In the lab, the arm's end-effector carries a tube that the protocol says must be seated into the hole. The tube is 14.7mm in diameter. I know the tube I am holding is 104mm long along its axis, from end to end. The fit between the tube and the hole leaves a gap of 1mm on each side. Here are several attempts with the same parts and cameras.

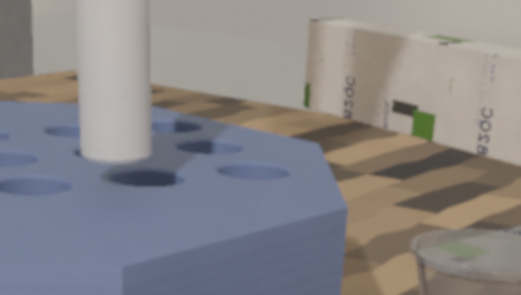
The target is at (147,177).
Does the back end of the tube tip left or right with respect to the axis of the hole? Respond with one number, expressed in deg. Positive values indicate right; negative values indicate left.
-1.6
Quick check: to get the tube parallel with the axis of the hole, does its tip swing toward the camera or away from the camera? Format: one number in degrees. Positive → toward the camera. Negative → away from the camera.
-1.0
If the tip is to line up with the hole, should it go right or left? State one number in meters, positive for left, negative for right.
-0.0066
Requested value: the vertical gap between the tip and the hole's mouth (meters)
0.0069 m

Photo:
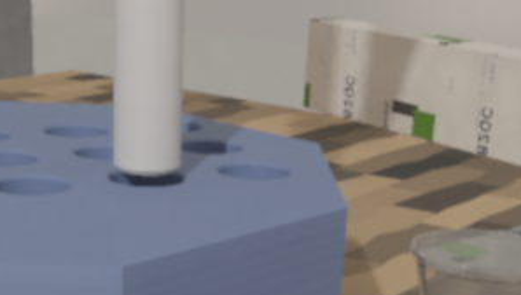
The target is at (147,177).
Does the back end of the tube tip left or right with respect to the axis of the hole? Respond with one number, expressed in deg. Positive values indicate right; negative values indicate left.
0.0
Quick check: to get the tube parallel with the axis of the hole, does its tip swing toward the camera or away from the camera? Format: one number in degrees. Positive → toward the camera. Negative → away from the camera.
0.0
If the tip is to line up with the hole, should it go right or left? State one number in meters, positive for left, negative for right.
0.0000
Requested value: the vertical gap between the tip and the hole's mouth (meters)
0.0020 m

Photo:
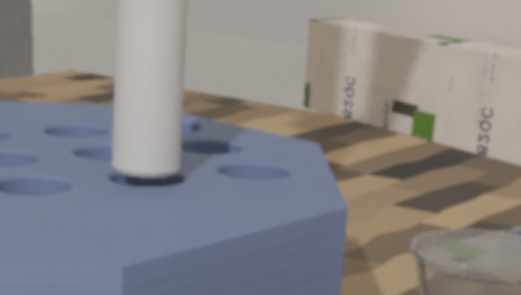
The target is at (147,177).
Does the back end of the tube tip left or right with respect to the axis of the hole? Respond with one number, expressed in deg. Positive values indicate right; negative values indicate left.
+1.5
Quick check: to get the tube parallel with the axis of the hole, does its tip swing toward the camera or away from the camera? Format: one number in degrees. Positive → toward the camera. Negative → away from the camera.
-2.9
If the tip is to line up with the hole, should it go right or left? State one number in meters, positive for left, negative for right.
-0.0003
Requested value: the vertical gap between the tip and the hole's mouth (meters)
0.0020 m
